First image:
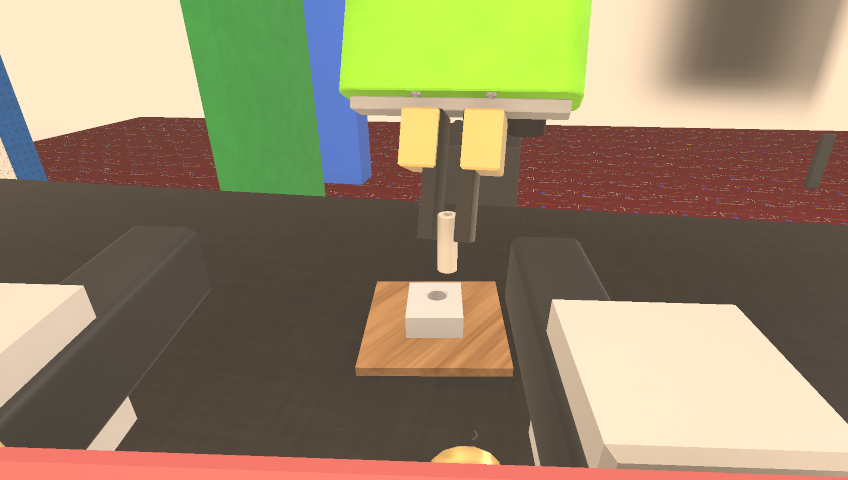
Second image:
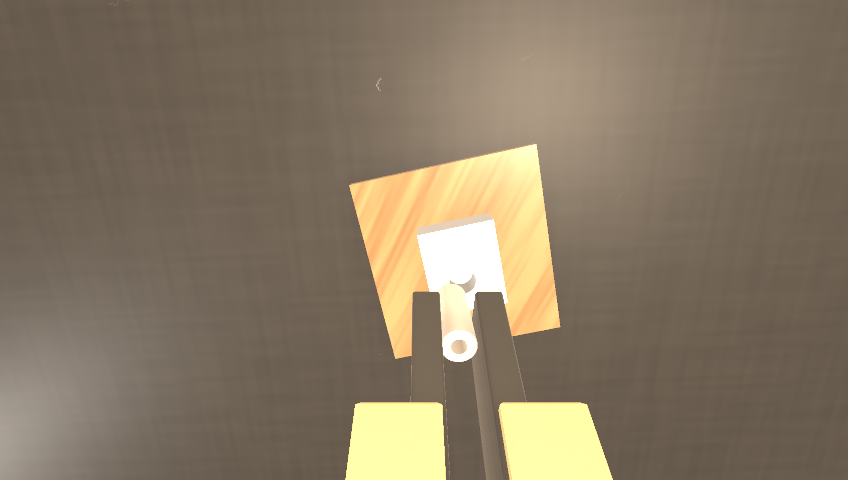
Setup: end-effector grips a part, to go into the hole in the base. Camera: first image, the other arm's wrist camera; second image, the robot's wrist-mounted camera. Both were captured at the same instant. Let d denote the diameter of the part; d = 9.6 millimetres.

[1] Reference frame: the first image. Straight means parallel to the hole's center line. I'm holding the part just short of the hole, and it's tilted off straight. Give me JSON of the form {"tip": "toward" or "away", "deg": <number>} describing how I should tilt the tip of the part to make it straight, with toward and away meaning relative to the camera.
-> {"tip": "away", "deg": 3}

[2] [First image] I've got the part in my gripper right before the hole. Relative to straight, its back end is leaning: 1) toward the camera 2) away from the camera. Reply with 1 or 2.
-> 2

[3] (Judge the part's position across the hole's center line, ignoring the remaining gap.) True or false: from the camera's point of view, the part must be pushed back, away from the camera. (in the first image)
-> True

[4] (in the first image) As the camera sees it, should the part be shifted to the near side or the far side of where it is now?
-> the far side

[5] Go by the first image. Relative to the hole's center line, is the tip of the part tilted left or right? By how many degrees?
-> 1° left
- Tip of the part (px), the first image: (447, 269)
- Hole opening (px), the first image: (436, 294)
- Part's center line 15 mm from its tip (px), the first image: (447, 240)
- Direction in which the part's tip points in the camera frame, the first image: [0.01, 0.93, 0.36]
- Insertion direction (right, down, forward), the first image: [0.02, 0.91, 0.40]
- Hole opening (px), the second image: (463, 282)
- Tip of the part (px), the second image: (450, 297)
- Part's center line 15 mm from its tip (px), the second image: (454, 320)
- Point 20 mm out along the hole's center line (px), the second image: (469, 305)
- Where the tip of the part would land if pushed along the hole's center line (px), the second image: (447, 279)
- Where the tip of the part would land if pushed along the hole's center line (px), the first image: (447, 296)

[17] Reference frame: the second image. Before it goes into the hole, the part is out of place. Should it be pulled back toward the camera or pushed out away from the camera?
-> Pushed out

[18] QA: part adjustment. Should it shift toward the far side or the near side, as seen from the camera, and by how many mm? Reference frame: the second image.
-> Far side, 2.4 mm

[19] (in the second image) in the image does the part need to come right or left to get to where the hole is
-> right

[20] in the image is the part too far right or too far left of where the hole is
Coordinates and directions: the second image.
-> too far left
